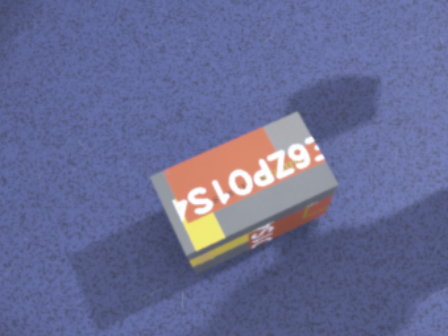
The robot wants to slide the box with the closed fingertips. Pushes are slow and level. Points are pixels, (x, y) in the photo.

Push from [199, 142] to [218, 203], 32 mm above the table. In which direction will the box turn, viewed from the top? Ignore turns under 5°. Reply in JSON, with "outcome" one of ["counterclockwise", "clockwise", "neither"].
{"outcome": "counterclockwise"}
